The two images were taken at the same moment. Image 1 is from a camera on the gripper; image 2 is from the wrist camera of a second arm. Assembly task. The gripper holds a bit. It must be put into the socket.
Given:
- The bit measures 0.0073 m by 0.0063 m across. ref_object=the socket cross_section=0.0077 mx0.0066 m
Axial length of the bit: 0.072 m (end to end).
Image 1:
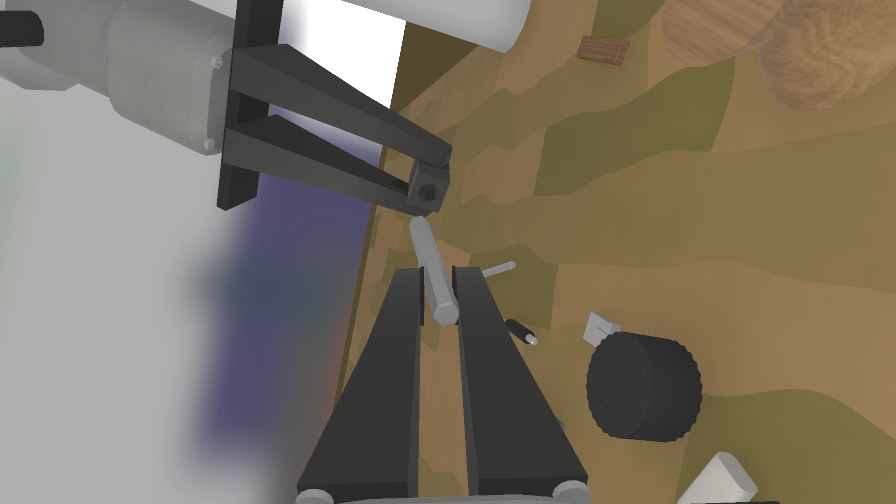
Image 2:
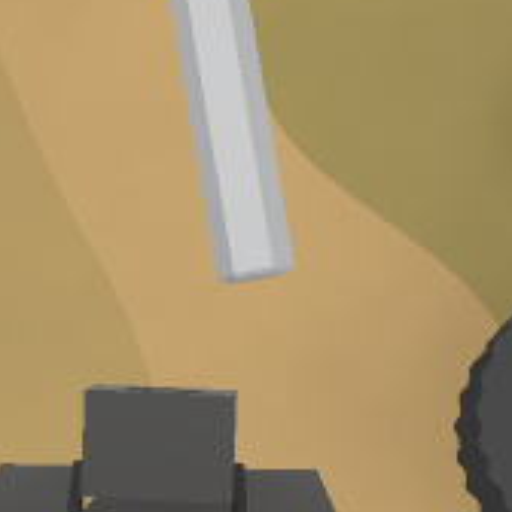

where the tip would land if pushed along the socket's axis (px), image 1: (419,210)
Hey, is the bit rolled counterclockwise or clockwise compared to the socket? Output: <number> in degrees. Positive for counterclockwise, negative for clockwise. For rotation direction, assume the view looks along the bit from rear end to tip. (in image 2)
-3
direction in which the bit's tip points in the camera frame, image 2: [0.17, 0.99, -0.01]
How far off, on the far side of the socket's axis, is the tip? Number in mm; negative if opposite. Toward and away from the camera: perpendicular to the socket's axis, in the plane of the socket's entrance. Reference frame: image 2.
-1
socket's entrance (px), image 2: (163,390)
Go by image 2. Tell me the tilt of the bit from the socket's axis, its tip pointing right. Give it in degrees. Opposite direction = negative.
+12
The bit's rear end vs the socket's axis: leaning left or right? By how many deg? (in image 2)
12 deg left
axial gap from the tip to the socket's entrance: 11 mm
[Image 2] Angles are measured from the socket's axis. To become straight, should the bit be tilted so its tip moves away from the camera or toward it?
It should be tilted so its tip moves away from the camera.
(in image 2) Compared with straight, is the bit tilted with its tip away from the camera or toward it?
It's tilted with its tip toward the camera.
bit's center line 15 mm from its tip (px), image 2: (229,117)
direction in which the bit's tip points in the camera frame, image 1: [-0.15, -0.36, 0.92]
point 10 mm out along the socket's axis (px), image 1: (428,205)
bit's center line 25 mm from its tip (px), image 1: (426,248)
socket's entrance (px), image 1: (428,193)
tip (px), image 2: (256,277)
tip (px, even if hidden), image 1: (418,224)
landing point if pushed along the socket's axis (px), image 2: (251,394)
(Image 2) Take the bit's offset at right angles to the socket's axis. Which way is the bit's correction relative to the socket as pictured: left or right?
Left
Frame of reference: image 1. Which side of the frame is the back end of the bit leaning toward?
Right
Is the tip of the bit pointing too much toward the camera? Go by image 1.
No
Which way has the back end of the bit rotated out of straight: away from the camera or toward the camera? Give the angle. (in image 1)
Toward the camera, 11°
